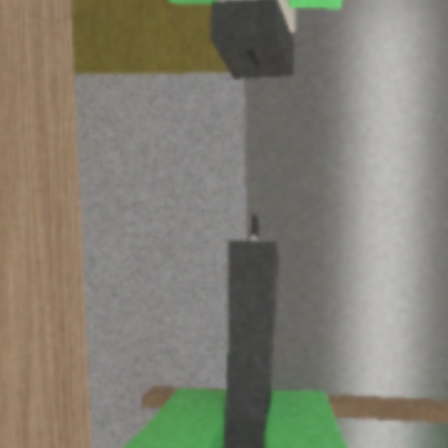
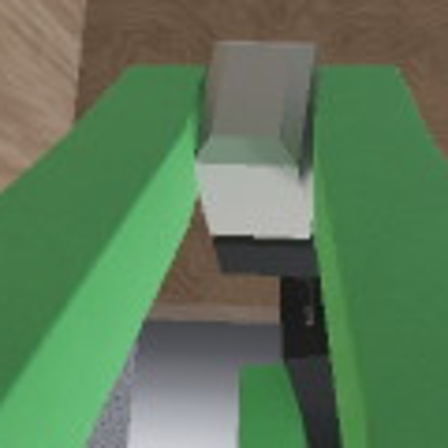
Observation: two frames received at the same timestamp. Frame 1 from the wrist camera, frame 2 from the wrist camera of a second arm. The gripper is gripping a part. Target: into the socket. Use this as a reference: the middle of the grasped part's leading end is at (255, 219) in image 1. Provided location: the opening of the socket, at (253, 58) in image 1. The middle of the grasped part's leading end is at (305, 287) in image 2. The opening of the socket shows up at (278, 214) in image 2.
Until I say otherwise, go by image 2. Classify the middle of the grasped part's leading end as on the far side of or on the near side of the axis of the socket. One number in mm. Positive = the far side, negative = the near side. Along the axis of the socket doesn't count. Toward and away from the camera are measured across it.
4.8

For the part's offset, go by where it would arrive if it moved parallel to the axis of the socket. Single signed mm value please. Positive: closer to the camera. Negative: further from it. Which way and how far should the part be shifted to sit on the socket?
4.8

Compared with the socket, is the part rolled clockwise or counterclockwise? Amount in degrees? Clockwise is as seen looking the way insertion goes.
clockwise, 9.5°

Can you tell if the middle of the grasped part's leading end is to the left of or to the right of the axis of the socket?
right
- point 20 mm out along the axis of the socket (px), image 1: (249, 172)
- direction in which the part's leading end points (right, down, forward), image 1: [0.03, -0.97, 0.22]
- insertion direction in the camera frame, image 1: [0.03, -0.97, 0.22]
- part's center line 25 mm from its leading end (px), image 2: (321, 372)
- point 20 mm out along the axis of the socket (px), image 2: (295, 299)
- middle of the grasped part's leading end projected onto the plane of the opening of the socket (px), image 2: (284, 177)
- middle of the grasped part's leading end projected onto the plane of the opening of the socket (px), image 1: (260, 71)
